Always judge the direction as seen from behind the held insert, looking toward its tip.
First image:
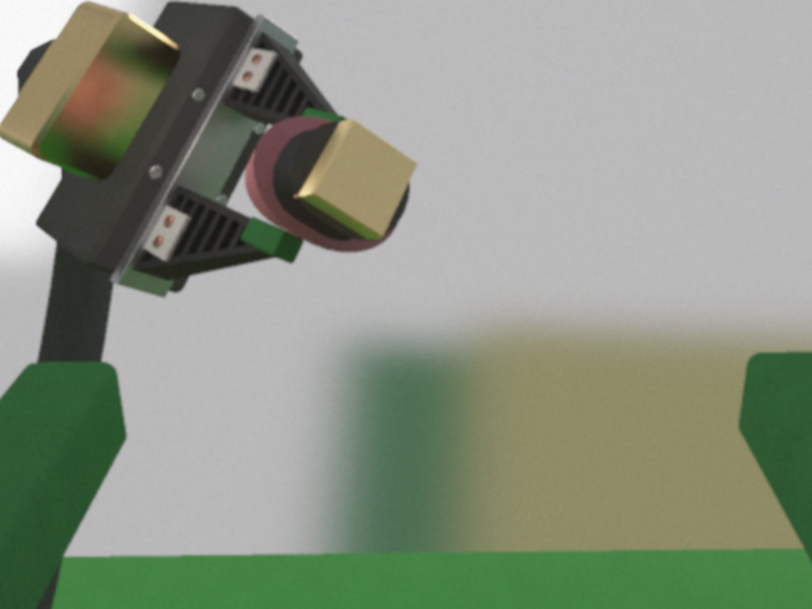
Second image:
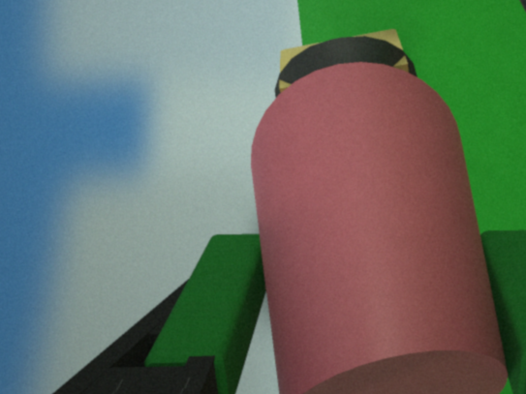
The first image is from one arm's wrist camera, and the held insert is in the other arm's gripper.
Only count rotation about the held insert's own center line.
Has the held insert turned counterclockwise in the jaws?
Yes

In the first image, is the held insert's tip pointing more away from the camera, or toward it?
Toward
